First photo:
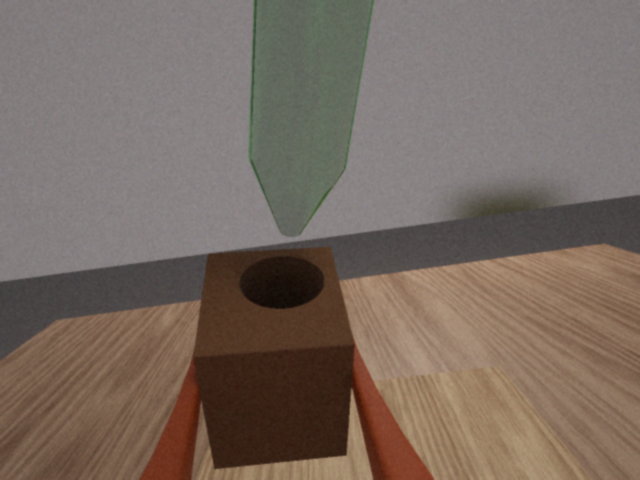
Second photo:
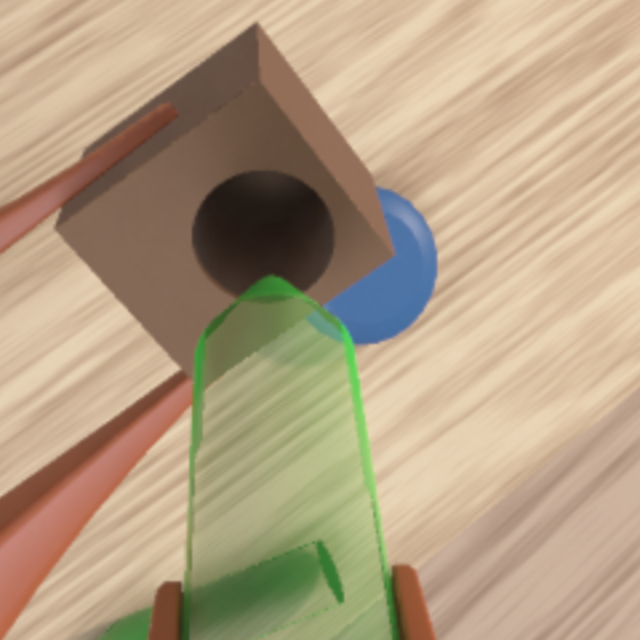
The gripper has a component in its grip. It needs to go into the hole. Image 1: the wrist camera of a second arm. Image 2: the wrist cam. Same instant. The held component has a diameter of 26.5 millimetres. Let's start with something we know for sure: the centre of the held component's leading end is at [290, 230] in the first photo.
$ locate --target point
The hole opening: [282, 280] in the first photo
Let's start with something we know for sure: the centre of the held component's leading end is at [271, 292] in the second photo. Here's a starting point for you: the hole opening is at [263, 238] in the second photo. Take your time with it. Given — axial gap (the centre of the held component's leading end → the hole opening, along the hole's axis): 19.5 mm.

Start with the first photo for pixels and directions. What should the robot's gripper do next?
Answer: Swing the component's tail end 6 degrees to the left and 4 degrees away from the viewer, pivoting on its tip. Shift the component 3.1 mm to the left and 0.9 mm away from the viewer. Then guide it straight in.
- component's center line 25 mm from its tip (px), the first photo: [298, 155]
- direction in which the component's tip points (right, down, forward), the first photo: [-0.12, 0.80, 0.59]
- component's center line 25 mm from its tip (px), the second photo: [275, 368]
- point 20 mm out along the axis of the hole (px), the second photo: [265, 278]
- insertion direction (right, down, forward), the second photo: [-0.13, -0.43, 0.89]
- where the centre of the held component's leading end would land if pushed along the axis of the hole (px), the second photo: [269, 253]
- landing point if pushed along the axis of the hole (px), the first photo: [291, 281]
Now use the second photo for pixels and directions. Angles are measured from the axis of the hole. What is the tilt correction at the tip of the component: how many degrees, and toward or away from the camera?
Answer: 7° away from the camera
